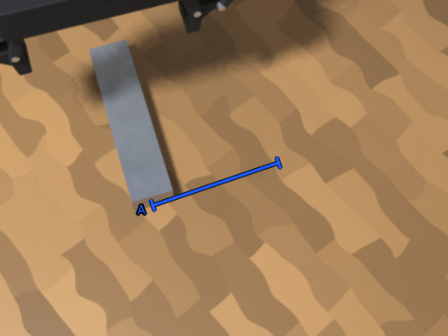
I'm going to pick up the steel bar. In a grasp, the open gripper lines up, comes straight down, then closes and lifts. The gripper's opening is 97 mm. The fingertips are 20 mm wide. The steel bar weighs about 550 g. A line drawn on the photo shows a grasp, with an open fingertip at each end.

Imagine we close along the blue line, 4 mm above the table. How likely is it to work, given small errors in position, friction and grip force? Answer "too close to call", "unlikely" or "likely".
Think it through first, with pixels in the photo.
Open fingertips: [152, 205] and [278, 162]
Way in: a finger hits the steel bar at [147, 186].
Answer: unlikely
